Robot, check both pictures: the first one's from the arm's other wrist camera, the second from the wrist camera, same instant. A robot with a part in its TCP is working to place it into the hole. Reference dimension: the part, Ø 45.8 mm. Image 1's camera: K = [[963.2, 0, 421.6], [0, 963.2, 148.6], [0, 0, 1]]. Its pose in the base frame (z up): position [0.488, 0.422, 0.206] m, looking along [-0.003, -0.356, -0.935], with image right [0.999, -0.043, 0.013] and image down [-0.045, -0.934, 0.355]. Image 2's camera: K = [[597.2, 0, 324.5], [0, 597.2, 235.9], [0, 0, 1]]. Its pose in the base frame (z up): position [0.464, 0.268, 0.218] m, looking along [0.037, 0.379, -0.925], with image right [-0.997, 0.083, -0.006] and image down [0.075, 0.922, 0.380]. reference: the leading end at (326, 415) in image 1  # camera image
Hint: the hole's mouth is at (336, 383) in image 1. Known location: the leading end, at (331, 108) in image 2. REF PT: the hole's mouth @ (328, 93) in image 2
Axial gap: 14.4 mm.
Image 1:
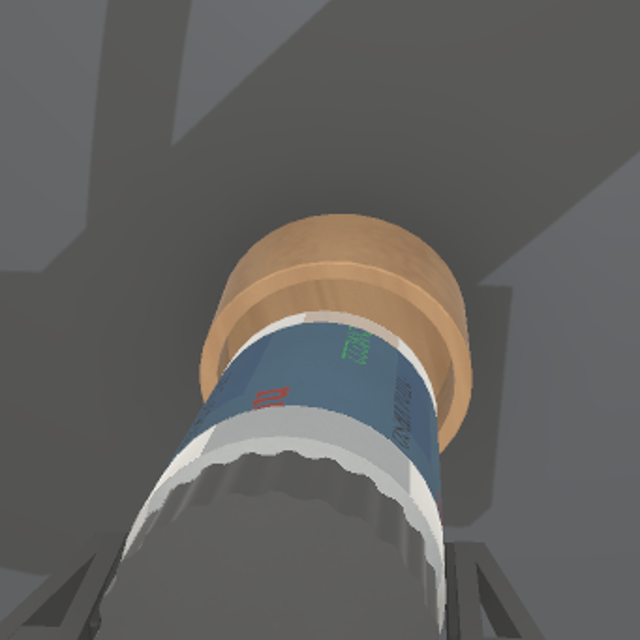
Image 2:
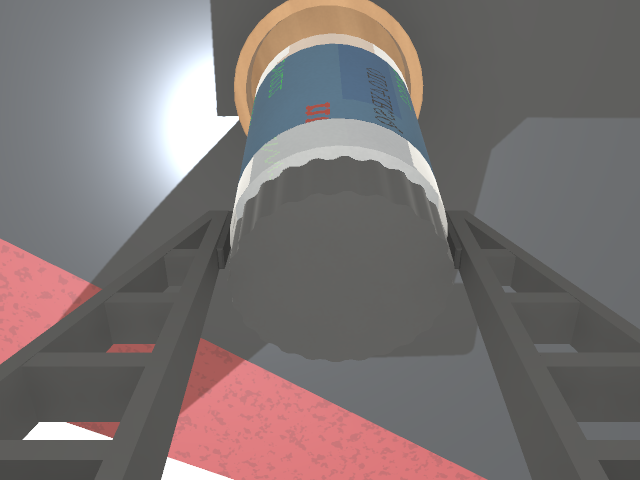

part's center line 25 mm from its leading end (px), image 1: (313, 468)
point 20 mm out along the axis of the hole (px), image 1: (329, 441)
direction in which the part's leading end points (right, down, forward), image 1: [0.00, -0.11, 0.99]
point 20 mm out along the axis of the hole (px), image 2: (328, 104)
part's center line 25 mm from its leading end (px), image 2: (333, 148)
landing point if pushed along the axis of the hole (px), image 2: (331, 99)
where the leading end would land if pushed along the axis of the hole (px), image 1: (331, 375)
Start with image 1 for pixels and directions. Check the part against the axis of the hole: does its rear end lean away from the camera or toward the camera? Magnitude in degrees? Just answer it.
14.6 degrees toward
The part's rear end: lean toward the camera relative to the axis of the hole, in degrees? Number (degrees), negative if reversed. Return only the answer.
14.6
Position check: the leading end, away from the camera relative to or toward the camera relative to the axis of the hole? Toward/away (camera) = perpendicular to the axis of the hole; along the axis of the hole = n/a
toward
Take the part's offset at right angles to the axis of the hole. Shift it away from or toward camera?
Away
